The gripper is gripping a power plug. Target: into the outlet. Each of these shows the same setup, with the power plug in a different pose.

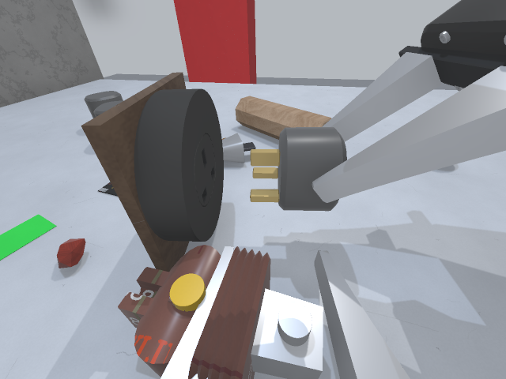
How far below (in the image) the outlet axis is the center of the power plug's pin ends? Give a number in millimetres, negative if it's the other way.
-0.2
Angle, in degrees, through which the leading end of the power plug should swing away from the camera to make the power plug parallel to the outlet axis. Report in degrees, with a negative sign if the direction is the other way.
0
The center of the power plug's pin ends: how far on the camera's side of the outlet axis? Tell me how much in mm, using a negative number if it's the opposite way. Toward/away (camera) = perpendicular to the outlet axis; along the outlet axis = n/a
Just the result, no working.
+0.1

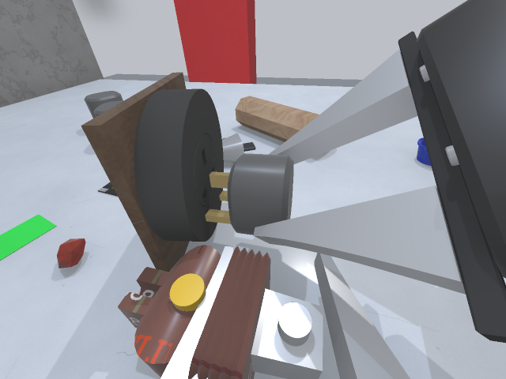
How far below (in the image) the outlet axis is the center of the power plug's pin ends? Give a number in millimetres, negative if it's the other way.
+12.1
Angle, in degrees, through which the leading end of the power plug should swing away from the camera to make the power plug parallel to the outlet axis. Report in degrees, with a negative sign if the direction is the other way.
-9
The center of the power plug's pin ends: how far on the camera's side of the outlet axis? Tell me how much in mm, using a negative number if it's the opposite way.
-4.5

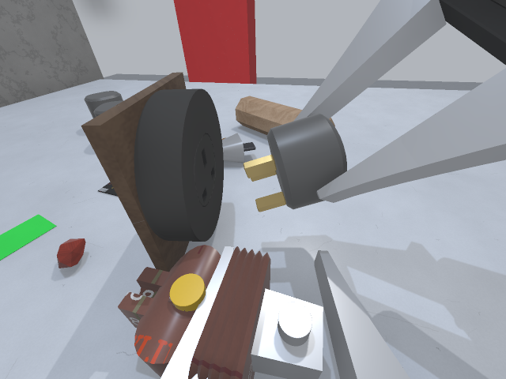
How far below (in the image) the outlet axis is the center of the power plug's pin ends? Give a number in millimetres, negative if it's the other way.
+5.5
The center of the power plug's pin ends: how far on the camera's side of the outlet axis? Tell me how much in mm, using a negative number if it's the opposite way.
+4.8
